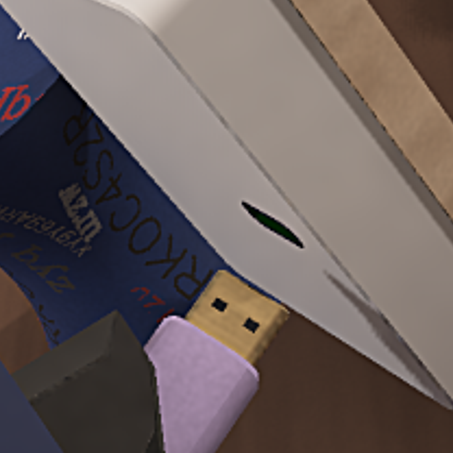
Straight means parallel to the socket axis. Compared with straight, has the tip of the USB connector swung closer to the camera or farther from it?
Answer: farther

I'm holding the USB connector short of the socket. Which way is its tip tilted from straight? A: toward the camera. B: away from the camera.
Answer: B

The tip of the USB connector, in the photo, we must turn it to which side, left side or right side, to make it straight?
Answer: right

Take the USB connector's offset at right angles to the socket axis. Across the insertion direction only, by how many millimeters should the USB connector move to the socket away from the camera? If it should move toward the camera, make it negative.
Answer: +5.4 mm

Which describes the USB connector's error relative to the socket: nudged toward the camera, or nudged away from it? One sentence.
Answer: It's nudged toward the camera.

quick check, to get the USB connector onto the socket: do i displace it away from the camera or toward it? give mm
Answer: away from the camera, 5.4 mm

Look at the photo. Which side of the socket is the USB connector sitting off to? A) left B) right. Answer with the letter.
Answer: B

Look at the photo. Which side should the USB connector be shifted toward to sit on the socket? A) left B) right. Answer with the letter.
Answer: A

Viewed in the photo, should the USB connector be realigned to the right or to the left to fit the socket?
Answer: Left
